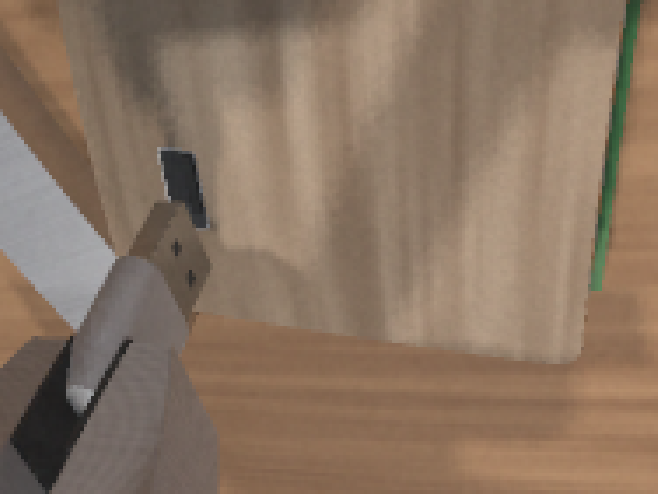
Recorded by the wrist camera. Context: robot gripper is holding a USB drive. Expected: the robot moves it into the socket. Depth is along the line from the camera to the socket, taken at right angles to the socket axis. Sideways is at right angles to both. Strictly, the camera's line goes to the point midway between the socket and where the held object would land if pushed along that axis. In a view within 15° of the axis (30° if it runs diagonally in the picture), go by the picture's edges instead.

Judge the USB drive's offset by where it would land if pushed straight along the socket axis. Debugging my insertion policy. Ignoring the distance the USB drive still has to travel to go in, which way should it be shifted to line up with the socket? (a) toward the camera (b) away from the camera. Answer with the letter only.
a
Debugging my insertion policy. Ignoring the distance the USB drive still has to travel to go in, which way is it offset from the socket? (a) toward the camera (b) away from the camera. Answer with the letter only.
b
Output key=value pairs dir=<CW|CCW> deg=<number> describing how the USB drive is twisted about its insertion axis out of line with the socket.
dir=CCW deg=11
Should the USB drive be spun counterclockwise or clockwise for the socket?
Clockwise
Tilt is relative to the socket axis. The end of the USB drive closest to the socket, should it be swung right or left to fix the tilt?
It should be swung right.
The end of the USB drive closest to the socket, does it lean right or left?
It leans left.
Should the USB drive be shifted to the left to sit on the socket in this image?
Yes
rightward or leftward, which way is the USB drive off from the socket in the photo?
rightward
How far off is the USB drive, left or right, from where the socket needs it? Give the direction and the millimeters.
3.4 mm right
